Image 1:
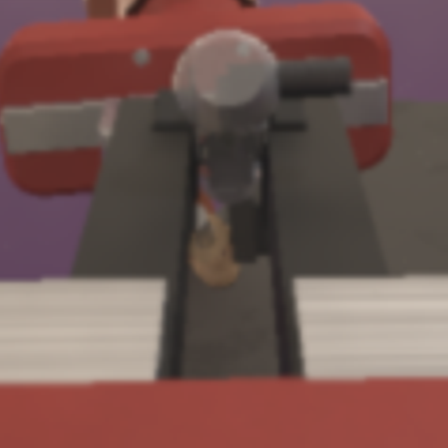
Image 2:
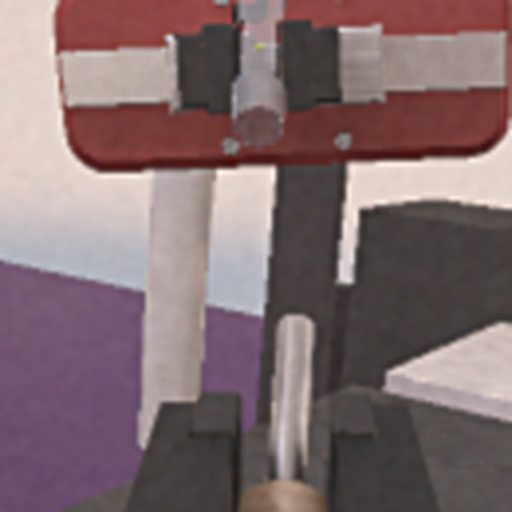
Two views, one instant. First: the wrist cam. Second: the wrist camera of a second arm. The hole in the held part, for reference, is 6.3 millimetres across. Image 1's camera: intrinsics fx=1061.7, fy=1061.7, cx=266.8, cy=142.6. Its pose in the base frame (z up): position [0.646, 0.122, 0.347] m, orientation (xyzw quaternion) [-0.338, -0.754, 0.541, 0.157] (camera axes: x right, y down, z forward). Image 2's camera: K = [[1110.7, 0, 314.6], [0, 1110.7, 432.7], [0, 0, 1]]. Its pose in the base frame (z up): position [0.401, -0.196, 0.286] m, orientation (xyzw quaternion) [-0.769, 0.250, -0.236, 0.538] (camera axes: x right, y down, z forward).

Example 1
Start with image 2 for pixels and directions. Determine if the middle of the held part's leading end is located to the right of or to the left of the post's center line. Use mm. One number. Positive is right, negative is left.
-10.0
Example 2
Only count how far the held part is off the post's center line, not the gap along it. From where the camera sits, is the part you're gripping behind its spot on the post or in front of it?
Behind
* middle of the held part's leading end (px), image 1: (228, 175)
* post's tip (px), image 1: (194, 216)
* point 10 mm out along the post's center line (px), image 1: (190, 209)
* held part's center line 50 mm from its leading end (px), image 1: (228, 84)
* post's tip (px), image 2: (295, 326)
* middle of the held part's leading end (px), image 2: (257, 127)
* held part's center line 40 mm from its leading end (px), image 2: (261, 7)
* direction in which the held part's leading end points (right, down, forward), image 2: [0.01, 0.82, -0.58]
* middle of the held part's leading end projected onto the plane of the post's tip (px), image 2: (235, 333)
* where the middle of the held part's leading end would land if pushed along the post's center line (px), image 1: (239, 222)
